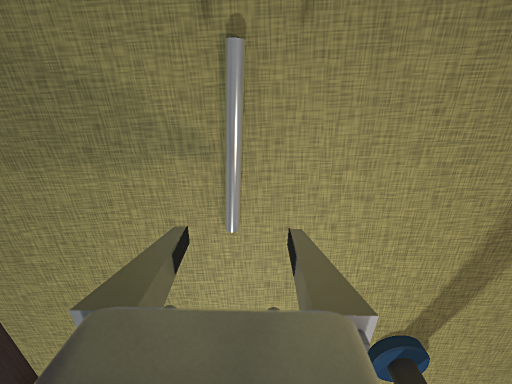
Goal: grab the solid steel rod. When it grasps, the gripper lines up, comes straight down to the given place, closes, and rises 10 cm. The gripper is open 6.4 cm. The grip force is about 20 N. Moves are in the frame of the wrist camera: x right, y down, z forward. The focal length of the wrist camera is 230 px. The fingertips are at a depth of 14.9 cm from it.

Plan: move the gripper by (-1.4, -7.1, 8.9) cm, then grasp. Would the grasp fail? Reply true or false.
false

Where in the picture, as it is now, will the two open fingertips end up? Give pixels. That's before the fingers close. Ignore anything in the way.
(200, 149) and (262, 150)
